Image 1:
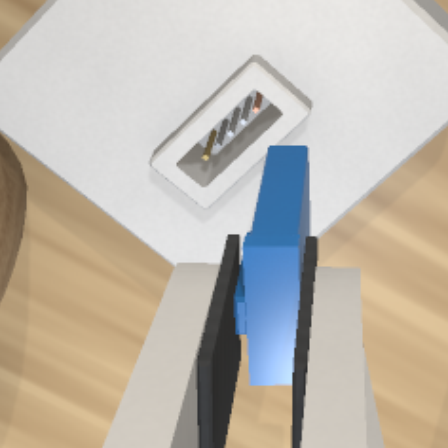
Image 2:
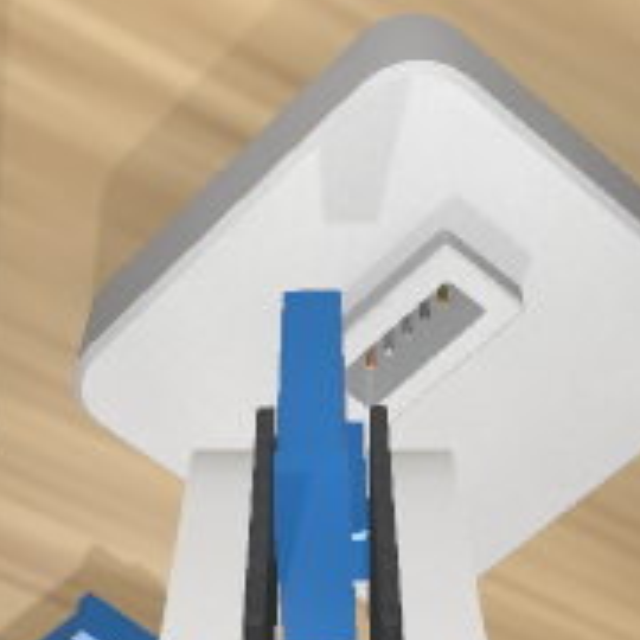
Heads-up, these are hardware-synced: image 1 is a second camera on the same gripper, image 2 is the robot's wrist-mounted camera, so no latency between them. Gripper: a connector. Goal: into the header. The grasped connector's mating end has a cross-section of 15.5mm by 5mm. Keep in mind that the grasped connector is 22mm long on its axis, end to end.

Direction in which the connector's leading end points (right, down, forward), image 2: [0.00, -0.40, 0.91]
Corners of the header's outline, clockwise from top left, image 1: [174, 164], [254, 88], [284, 113], [204, 188]
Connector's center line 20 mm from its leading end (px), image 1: [275, 304]
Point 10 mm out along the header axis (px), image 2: [415, 421]
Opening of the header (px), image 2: [408, 346]
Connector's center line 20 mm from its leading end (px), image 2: [314, 540]
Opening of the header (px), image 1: [228, 139]
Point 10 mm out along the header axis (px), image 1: [216, 179]
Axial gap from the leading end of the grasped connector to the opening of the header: 7.2 mm
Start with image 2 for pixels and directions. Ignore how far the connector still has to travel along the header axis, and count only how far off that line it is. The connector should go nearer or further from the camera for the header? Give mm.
Further, 4.6 mm.
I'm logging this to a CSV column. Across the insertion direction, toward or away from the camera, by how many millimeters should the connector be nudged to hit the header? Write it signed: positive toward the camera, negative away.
-4.6
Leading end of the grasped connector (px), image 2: [315, 361]
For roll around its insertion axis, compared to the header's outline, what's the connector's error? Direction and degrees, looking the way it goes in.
Counterclockwise 45°
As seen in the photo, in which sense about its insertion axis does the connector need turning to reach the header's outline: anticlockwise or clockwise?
clockwise
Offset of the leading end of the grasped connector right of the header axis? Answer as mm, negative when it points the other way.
-8.4
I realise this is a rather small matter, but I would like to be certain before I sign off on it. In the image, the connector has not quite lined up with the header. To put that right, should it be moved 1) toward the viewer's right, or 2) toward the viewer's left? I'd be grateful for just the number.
1
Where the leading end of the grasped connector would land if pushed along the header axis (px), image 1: [294, 169]
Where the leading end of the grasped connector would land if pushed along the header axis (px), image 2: [315, 310]
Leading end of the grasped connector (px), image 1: [290, 199]
